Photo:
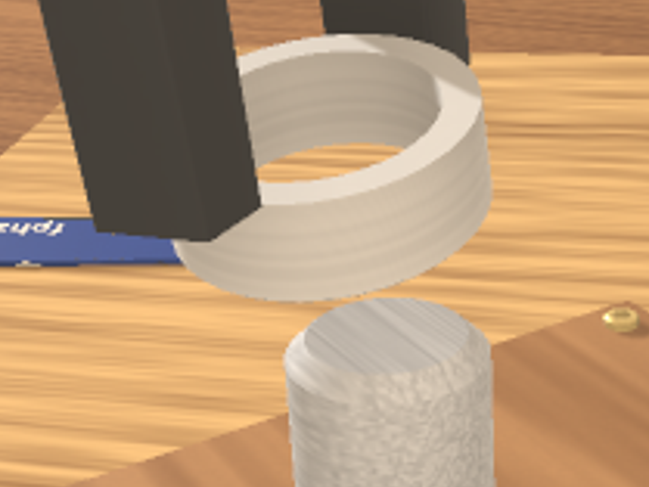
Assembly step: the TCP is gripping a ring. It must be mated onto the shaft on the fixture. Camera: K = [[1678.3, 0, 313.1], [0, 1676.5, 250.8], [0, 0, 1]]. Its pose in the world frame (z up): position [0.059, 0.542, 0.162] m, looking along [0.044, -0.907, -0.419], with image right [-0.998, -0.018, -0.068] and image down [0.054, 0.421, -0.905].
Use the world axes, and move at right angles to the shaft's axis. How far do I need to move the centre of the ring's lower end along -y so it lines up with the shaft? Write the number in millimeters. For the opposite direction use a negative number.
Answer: -2.6
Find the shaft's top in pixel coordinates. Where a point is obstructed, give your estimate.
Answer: [386, 334]
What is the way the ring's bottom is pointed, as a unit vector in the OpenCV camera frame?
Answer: [0.15, 0.82, 0.55]
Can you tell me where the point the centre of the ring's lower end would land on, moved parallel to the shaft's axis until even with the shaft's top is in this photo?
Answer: [339, 323]
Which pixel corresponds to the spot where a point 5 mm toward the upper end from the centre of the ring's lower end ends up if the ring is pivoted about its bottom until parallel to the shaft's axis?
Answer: [327, 156]
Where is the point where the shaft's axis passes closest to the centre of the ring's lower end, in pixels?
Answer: [379, 217]
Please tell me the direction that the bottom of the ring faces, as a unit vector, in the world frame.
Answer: [-0.09, -0.16, -0.98]
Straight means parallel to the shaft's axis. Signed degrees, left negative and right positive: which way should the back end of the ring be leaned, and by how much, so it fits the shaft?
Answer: +5.1°
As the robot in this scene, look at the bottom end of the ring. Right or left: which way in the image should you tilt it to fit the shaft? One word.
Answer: left
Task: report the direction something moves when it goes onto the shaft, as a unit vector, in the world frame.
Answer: [0.00, 0.00, -1.00]
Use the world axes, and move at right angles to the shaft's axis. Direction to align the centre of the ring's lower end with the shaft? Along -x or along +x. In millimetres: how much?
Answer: 4.3 mm -x
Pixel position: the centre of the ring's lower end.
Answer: [331, 208]
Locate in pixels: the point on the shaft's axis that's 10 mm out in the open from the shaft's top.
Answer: [380, 235]
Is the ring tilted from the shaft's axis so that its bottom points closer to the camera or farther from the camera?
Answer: Farther
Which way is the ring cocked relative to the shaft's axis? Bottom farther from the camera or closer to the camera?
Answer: Farther
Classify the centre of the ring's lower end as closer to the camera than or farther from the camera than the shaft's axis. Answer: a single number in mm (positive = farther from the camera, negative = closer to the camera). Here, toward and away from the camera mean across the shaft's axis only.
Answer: 2.7
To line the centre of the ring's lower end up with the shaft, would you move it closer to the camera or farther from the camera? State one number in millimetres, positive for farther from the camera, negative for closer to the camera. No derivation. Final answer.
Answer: -2.7
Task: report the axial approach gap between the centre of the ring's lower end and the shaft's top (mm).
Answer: 11.8
